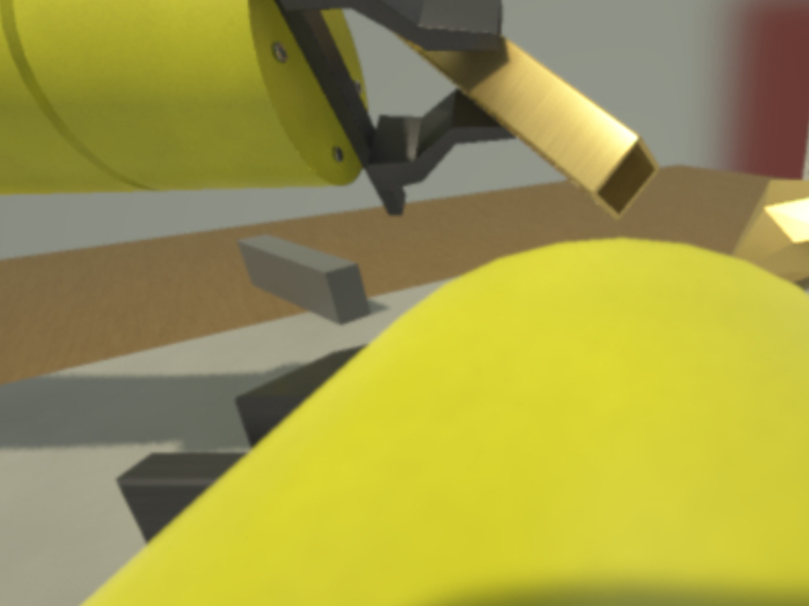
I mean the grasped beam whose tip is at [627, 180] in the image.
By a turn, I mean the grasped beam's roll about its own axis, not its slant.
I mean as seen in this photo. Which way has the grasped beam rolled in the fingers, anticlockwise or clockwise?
anticlockwise
